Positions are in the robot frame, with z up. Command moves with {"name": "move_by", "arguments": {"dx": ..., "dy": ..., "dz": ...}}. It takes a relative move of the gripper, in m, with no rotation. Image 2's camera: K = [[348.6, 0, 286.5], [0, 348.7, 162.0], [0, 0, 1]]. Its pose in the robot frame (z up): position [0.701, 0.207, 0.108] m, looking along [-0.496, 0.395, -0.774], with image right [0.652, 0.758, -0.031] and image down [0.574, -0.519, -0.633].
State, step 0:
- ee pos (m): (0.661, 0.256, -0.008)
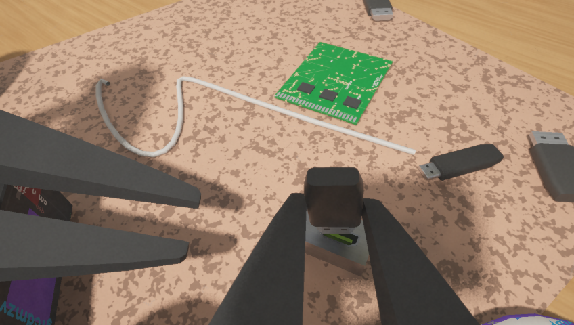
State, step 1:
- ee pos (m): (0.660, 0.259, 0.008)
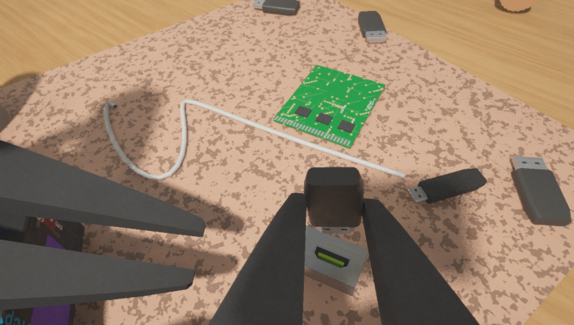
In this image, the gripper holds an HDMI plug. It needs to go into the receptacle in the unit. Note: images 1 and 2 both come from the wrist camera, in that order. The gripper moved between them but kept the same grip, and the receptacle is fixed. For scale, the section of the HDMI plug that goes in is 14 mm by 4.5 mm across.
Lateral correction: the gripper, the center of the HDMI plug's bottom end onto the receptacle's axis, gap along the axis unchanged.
{"name": "move_by", "arguments": {"dx": 0.001, "dy": -0.002, "dz": 0.000}}
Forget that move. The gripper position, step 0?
(0.661, 0.256, -0.008)
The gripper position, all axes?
(0.660, 0.259, 0.008)
